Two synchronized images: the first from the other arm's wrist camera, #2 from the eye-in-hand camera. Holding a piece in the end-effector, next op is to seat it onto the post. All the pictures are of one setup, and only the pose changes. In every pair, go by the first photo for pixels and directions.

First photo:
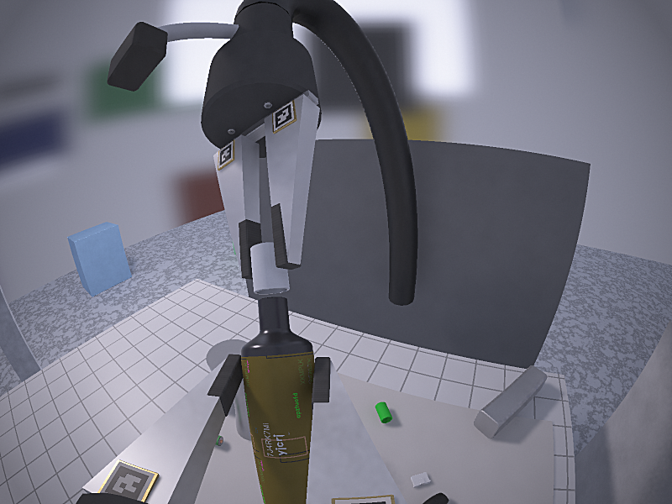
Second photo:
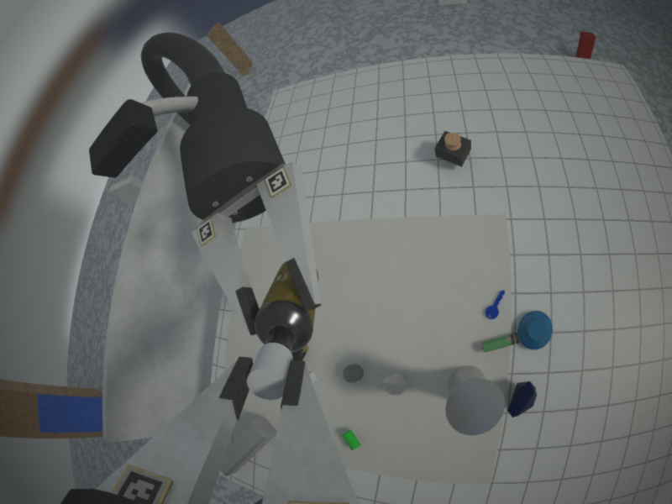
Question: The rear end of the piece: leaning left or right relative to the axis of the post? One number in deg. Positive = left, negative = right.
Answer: 2
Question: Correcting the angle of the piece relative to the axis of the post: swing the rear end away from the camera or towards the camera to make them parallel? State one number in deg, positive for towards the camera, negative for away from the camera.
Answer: -2
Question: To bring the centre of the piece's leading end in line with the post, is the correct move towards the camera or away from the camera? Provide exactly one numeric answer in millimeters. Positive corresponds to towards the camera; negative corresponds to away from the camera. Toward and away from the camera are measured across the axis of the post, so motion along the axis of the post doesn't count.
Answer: 0.0
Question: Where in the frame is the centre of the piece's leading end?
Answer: (271, 291)
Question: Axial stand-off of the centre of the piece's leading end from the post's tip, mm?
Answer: 4.4 mm

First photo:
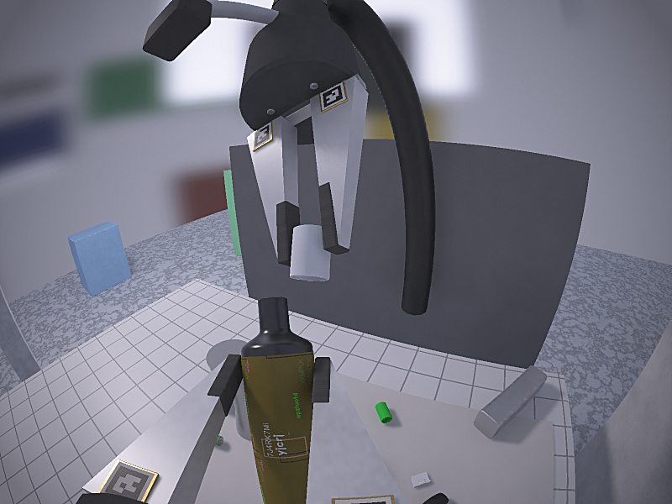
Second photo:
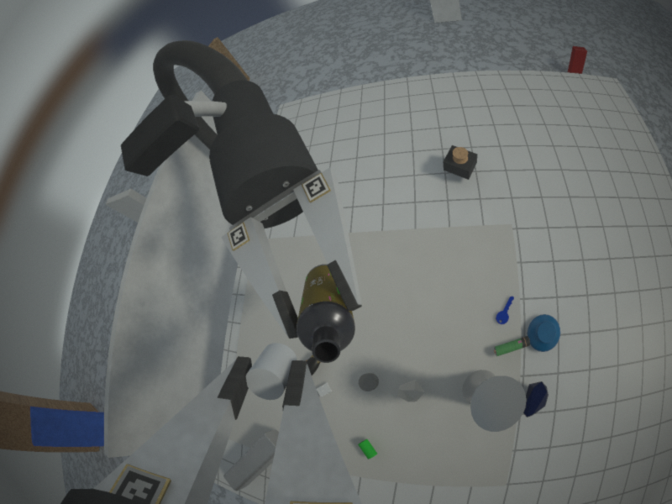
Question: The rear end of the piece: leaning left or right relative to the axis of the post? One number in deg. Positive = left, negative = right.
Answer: -8
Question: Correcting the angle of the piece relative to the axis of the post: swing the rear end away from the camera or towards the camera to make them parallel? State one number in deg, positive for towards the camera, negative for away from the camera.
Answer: -7
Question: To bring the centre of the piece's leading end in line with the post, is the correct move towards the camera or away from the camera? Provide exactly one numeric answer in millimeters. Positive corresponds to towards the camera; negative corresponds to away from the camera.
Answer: -15.1
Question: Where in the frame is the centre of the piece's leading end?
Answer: (309, 278)
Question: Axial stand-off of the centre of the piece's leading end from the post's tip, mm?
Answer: 6.2 mm

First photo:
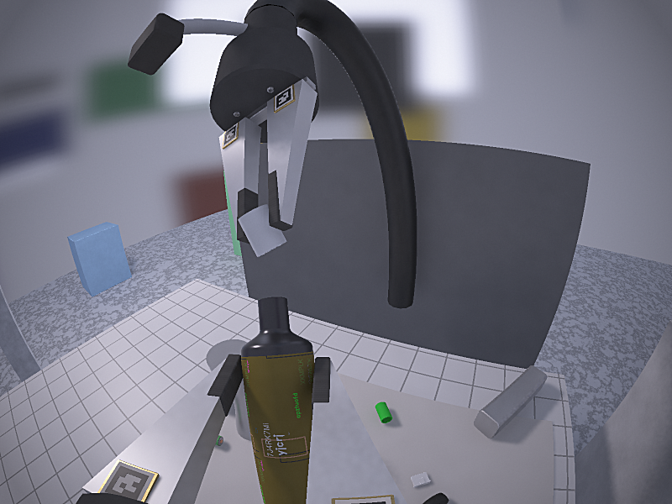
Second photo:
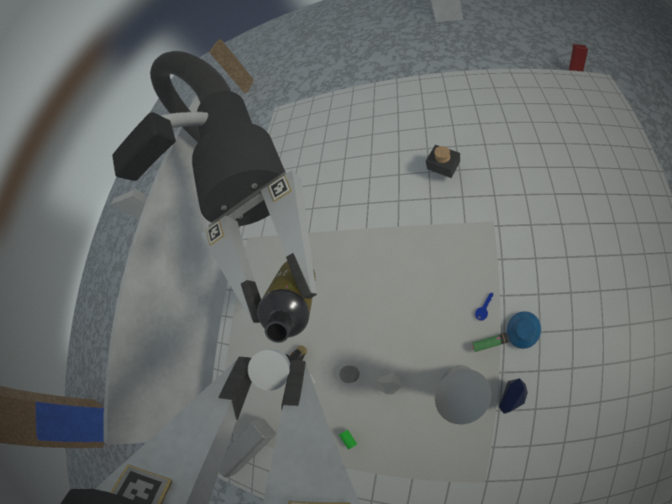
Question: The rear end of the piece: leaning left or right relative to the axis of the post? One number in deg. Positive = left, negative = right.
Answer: 25
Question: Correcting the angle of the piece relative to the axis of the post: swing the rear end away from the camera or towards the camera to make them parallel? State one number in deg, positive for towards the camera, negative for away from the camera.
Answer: -20
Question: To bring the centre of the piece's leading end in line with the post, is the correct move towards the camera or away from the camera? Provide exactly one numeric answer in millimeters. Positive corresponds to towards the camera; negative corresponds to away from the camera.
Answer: 5.4
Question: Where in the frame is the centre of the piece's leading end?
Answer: (272, 249)
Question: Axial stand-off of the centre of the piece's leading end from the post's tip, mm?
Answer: 29.6 mm

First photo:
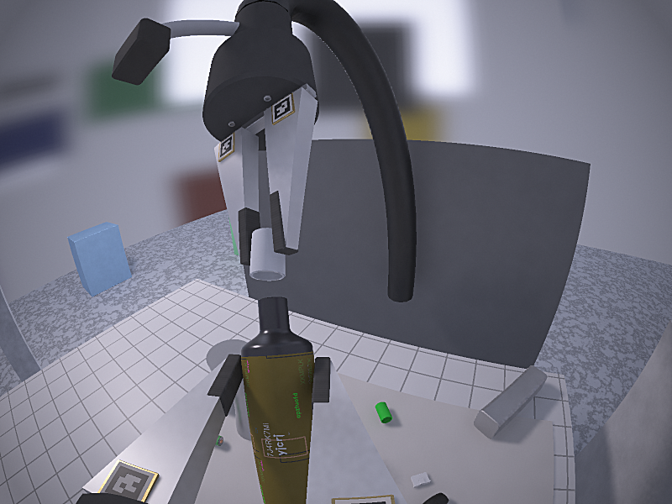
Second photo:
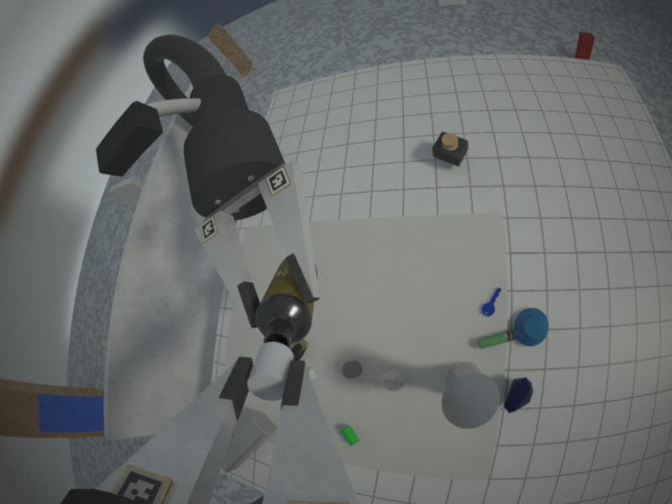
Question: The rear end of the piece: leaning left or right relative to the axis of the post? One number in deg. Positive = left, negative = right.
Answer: -5
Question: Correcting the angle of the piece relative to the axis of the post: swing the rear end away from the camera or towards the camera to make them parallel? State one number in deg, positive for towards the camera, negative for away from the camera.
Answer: 2
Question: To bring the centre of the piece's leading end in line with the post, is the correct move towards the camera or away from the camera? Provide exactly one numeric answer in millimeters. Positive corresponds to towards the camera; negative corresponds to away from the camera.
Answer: 0.7
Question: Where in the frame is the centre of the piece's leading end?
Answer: (267, 276)
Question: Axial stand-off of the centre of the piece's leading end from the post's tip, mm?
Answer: 13.0 mm

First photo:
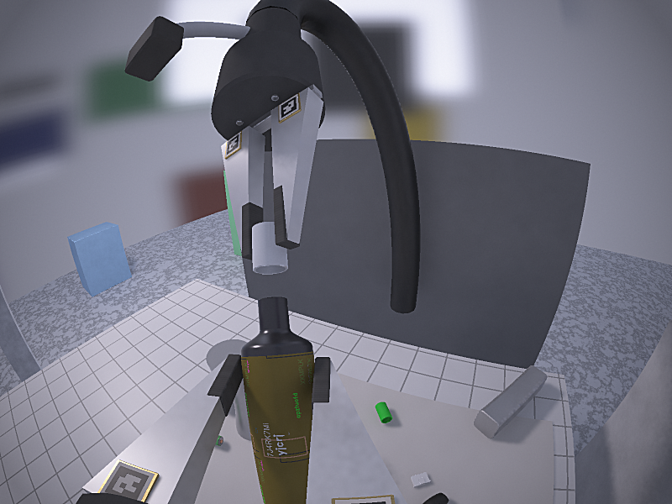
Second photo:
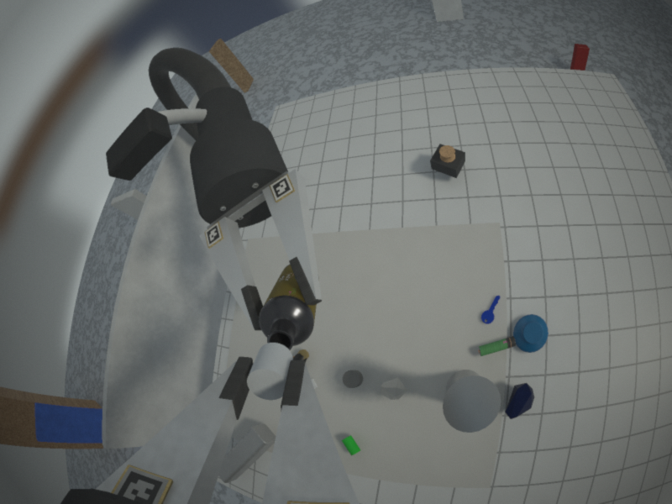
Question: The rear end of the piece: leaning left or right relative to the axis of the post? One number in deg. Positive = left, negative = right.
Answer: 0
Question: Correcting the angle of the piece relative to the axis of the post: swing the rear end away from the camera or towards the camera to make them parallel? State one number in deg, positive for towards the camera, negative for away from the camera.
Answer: 0
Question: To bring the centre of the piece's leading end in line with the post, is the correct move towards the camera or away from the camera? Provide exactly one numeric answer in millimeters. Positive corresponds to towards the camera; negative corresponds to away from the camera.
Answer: 0.0
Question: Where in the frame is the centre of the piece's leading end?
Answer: (270, 269)
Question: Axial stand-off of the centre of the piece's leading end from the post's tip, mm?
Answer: 16.2 mm
